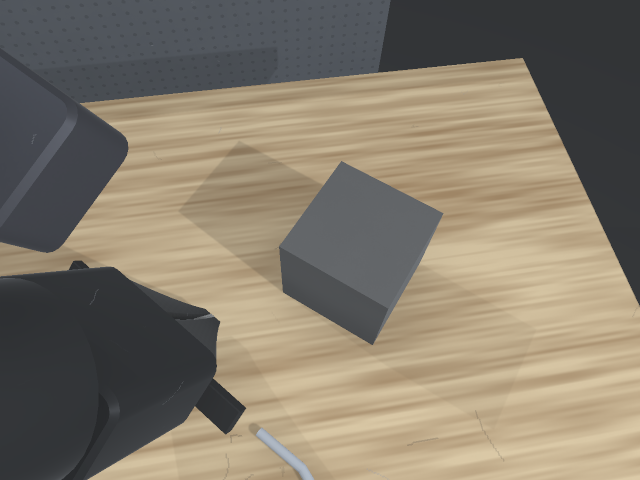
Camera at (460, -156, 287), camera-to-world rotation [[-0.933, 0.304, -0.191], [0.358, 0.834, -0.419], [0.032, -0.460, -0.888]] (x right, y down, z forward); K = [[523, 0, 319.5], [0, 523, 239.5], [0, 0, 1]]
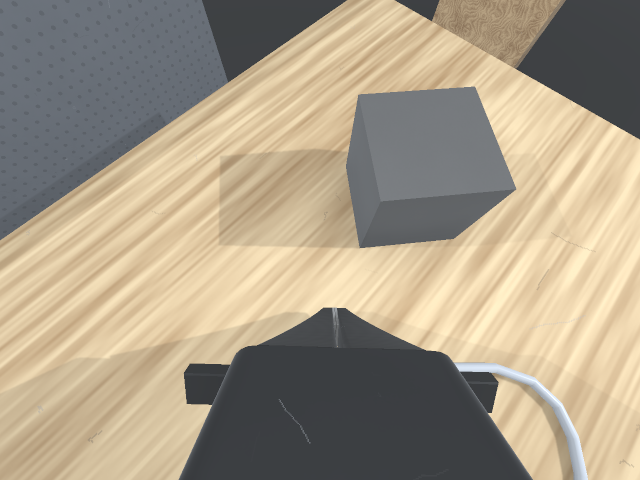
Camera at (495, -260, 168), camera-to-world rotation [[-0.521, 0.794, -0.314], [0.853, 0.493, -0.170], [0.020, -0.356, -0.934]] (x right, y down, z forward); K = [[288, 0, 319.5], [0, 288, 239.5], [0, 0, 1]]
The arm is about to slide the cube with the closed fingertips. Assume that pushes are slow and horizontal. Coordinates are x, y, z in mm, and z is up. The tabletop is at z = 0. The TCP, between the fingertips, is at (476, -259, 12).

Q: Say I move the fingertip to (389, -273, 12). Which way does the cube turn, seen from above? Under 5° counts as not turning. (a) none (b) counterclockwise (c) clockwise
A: c
